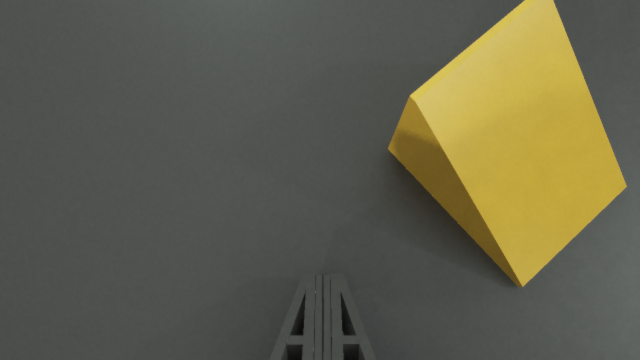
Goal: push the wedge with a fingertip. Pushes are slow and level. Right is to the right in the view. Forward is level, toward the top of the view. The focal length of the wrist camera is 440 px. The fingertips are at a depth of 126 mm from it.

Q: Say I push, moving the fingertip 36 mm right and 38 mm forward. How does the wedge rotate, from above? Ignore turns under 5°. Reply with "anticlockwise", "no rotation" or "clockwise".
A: clockwise

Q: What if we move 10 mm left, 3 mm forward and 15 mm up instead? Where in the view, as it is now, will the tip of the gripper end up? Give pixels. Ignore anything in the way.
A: (284, 276)
